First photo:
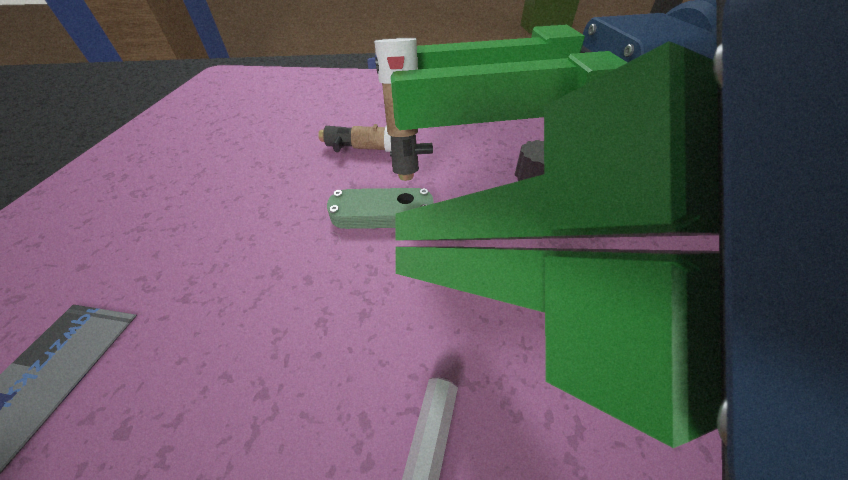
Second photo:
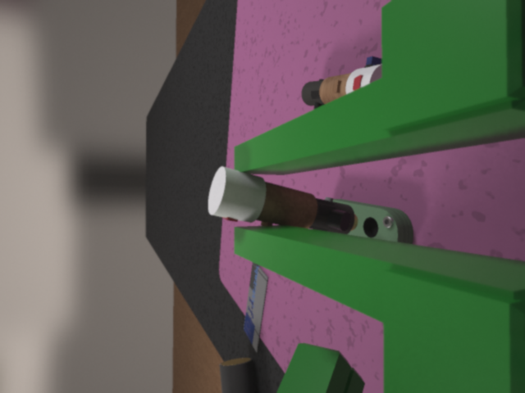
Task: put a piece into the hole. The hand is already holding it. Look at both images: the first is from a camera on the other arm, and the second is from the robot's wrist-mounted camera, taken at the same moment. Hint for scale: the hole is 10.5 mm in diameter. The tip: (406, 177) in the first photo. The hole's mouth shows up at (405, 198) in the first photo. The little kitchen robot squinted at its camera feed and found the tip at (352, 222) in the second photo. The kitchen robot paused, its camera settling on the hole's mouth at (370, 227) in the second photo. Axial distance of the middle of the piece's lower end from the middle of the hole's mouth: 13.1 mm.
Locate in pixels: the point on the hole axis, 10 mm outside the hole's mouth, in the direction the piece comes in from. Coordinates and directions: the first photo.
(404, 185)
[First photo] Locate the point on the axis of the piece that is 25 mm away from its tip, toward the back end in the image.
(403, 135)
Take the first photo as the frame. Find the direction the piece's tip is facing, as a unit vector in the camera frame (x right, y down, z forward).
[0.04, 0.81, 0.58]
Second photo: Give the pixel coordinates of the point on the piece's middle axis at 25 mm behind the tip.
(309, 212)
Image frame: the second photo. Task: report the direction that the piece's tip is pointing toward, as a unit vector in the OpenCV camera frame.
[0.89, 0.21, 0.41]
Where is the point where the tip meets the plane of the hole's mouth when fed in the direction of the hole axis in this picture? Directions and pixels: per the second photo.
(372, 221)
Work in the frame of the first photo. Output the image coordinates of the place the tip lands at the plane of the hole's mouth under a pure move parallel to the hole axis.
(407, 195)
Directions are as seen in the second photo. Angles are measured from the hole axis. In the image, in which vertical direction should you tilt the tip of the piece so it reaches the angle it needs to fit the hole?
Up
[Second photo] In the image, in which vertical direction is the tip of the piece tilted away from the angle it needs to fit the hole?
Down
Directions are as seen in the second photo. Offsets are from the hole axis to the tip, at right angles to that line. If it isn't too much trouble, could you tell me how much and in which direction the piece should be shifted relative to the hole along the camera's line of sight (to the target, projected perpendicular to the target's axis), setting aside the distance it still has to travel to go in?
1.8 mm away from the camera
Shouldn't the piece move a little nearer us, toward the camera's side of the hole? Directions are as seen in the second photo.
No
